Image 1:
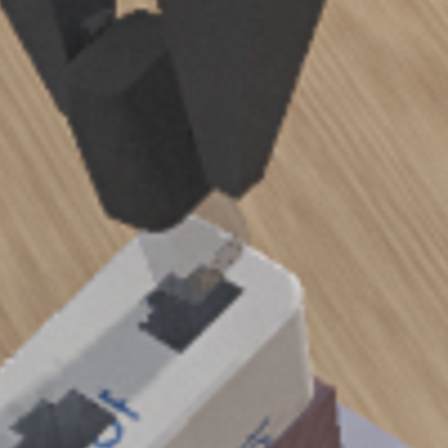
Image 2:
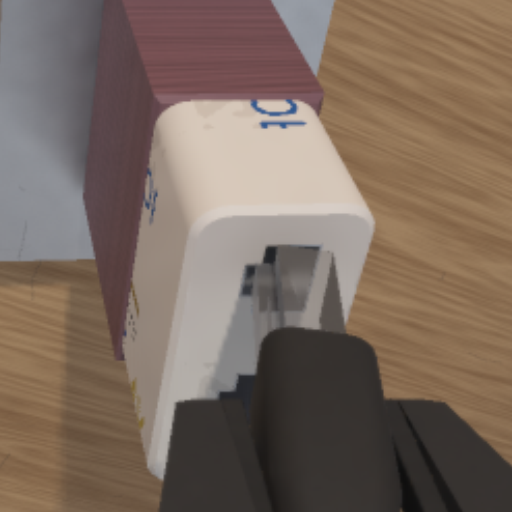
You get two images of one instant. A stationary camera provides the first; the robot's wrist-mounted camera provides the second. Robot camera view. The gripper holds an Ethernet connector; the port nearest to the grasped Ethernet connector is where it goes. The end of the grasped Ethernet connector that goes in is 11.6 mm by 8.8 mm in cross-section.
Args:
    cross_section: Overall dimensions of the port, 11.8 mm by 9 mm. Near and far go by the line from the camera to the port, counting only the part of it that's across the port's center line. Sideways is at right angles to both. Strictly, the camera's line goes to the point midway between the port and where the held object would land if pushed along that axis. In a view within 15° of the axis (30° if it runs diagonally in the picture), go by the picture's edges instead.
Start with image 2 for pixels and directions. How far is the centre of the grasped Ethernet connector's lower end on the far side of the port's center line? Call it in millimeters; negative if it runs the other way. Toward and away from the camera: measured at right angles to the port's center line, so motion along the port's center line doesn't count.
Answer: -3.7

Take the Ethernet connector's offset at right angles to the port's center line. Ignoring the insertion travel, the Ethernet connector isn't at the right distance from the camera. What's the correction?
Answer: Move it farther from the camera.

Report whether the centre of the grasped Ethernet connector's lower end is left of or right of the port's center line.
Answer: Right
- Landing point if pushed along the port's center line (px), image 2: x=288, y=257
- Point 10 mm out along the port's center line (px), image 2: x=312, y=343
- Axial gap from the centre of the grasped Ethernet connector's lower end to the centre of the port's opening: 3.9 mm
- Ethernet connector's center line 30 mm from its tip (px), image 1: x=140, y=95

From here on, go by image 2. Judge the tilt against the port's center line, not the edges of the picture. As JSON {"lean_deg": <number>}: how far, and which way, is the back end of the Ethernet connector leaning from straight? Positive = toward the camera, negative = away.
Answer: {"lean_deg": 7}

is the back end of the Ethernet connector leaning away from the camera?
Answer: no
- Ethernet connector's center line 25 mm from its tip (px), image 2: x=319, y=464
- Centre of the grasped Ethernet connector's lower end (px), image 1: x=206, y=268
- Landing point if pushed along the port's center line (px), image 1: x=209, y=286
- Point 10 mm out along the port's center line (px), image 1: x=183, y=261
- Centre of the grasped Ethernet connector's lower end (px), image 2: x=298, y=281

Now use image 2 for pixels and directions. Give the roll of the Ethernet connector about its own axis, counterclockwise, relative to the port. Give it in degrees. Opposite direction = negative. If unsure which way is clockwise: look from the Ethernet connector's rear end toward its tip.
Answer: 2
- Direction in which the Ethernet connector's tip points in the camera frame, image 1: [0.17, 0.76, 0.63]
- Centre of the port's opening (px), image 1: x=190, y=308
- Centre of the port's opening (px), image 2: x=285, y=279

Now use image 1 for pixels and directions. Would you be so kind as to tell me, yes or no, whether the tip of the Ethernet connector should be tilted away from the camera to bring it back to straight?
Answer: Yes

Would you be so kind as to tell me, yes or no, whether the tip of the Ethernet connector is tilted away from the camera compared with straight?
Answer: No
